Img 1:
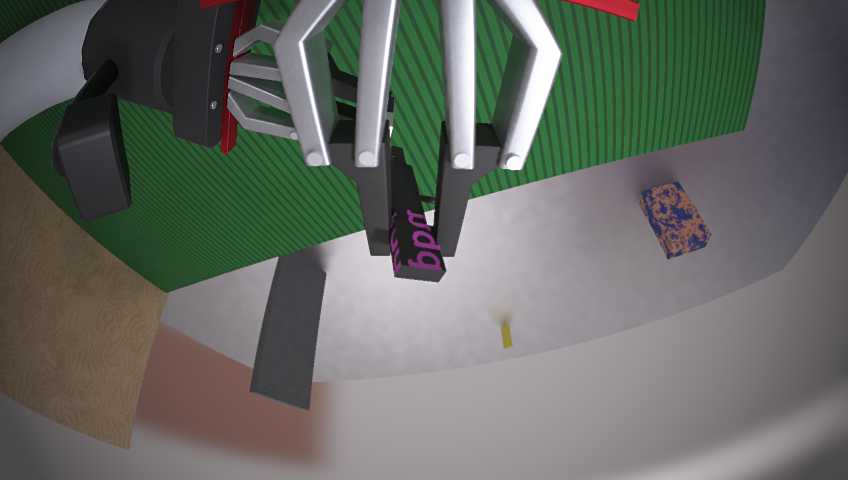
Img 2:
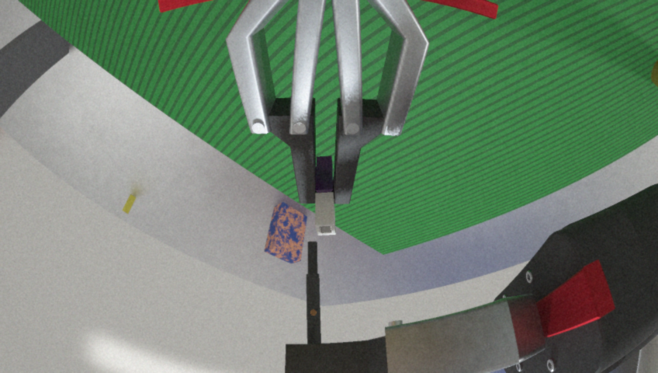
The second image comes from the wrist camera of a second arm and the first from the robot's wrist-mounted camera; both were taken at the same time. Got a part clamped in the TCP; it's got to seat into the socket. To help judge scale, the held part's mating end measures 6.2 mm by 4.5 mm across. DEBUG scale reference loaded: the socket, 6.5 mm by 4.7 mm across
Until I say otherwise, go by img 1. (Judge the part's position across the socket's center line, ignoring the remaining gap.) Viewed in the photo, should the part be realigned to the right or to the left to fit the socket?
Left
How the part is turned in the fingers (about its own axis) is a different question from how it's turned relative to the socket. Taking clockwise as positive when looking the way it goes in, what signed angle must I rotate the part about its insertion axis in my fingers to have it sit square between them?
-21°
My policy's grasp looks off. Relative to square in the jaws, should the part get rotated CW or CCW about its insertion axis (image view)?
CCW
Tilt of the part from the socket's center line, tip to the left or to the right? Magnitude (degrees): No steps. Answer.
left, 6°
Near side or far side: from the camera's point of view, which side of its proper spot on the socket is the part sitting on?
Far side
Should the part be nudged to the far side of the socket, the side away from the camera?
No
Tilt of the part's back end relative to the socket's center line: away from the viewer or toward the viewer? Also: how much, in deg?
away, 1°
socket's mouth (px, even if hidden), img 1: [381, 132]
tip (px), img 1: [395, 150]
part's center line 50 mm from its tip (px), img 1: [409, 217]
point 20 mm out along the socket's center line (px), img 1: [379, 152]
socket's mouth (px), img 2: [325, 229]
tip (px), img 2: [312, 243]
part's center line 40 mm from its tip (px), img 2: [314, 328]
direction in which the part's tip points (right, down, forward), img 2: [-0.04, -0.85, 0.53]
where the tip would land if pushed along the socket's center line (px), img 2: [312, 239]
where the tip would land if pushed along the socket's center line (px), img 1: [395, 148]
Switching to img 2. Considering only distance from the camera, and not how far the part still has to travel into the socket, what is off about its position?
It is too far from the camera
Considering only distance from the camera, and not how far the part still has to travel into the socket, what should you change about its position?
Move it closer to the camera
